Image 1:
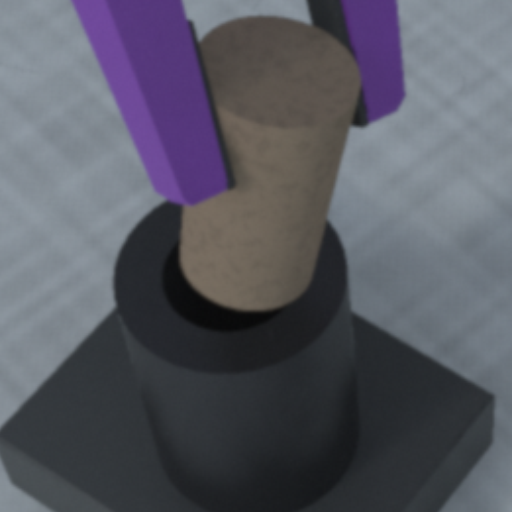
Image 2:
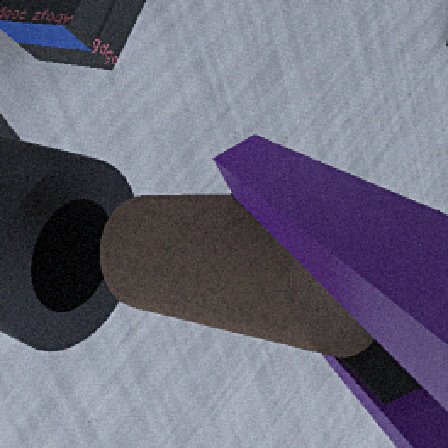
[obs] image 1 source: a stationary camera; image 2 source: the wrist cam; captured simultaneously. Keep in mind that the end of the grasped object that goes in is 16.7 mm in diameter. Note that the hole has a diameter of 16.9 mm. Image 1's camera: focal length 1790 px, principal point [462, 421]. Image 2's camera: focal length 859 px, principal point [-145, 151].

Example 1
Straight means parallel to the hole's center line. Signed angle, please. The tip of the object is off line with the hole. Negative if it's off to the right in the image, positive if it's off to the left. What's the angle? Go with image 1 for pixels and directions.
12.5°

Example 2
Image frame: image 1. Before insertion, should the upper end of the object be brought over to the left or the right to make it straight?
left

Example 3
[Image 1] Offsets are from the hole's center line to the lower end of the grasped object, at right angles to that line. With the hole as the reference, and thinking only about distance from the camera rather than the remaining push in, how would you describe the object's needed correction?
Further from the camera

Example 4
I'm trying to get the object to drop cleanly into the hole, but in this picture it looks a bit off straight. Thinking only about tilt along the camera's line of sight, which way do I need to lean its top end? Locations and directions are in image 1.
Toward the camera

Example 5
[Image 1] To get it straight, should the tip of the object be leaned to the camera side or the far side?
Lean it 6.4° to the far side.

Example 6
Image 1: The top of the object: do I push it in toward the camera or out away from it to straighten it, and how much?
In toward the camera, 6.4 degrees

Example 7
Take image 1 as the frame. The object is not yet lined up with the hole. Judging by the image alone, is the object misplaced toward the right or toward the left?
Toward the right
